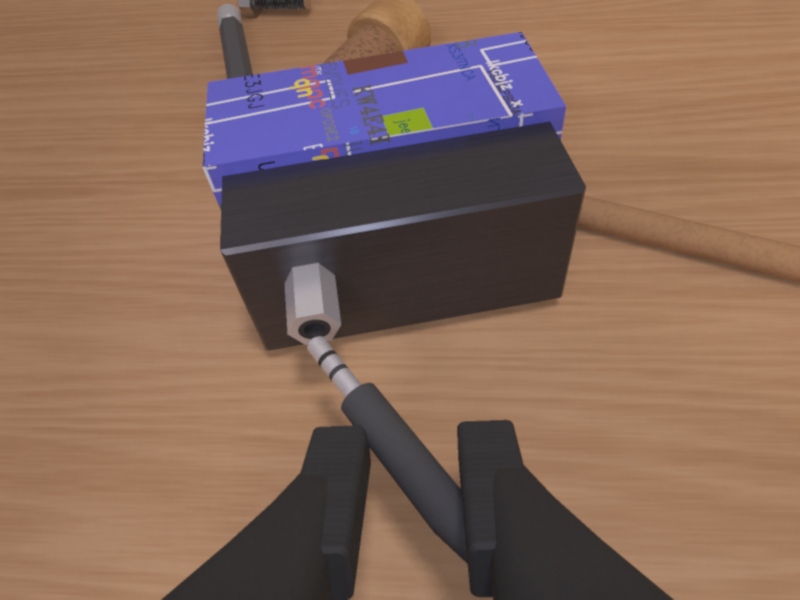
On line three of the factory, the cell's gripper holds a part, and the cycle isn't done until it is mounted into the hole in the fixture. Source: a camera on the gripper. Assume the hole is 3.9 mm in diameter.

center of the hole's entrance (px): (314, 329)
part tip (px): (314, 342)
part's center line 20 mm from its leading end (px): (379, 424)
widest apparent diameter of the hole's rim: 22 px
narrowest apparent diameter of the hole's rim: 13 px
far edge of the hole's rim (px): (315, 335)
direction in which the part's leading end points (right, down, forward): [-0.59, -0.61, 0.54]
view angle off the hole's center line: 53 deg
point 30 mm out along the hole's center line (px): (329, 488)
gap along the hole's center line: 4.6 mm
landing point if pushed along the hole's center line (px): (312, 321)
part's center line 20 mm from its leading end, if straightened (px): (324, 447)
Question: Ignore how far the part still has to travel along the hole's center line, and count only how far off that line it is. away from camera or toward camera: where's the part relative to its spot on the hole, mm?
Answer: toward camera, 2.4 mm
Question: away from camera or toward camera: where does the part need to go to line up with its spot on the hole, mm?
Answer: away from camera, 2.4 mm
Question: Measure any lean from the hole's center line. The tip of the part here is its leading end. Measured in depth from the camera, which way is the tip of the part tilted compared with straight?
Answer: Away from the camera
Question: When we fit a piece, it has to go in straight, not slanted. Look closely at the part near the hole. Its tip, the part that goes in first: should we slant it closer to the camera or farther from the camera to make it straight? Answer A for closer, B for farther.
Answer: A
